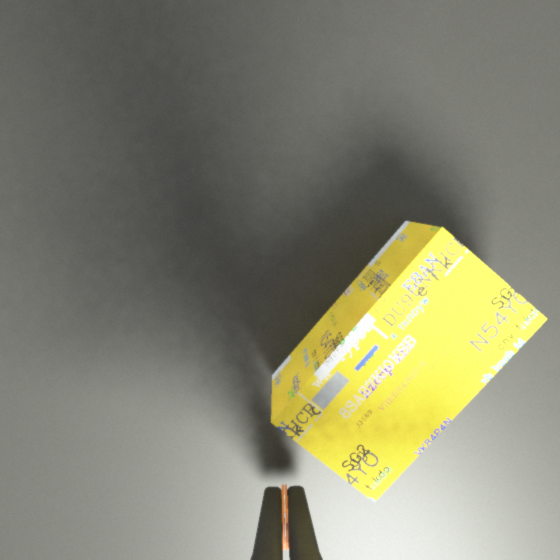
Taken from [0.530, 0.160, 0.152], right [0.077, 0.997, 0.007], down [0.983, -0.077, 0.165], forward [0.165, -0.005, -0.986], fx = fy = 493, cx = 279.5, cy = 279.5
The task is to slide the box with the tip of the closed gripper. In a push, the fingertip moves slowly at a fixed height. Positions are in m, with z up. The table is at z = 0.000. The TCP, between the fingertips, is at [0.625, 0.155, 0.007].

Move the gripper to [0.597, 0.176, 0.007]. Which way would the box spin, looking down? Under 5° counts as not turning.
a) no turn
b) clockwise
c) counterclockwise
a

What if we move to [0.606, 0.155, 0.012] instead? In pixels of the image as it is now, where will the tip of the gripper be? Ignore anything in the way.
[279, 448]
